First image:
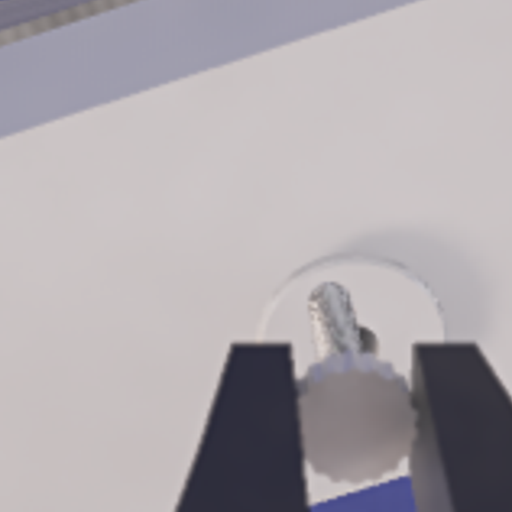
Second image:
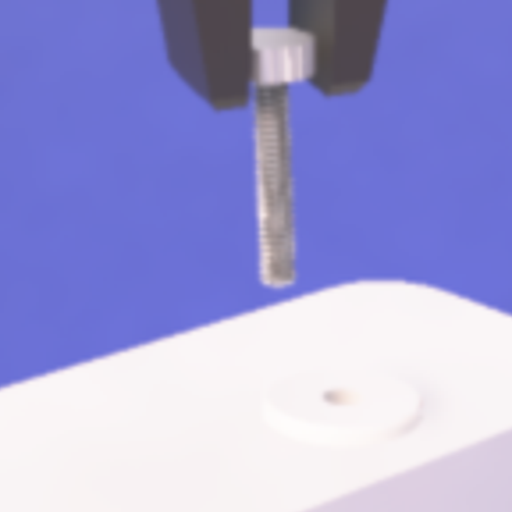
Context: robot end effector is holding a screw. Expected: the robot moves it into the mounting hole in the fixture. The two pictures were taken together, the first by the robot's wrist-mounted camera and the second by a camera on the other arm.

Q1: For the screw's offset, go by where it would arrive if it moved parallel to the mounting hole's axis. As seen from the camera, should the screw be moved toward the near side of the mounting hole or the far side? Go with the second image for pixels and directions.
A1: near

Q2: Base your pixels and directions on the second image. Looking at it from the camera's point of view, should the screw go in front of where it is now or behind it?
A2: front

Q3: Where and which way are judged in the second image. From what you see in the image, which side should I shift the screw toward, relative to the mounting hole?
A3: The right

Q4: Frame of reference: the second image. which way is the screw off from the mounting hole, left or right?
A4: left

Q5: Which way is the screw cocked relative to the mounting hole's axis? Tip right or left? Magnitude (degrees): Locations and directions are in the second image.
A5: 3 degrees right

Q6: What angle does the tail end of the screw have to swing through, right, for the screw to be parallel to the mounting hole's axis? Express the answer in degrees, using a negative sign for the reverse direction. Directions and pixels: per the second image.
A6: +3
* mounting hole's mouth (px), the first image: (353, 349)
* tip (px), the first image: (329, 301)
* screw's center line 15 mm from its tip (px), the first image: (342, 368)
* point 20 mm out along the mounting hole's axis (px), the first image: (381, 444)
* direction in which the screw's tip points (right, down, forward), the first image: [0.00, -0.29, 0.96]
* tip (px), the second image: (278, 280)
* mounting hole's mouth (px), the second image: (343, 397)
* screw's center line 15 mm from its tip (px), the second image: (273, 146)
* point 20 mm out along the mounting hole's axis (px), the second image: (347, 223)
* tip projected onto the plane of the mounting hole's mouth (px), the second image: (278, 371)
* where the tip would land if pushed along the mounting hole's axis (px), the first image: (316, 256)
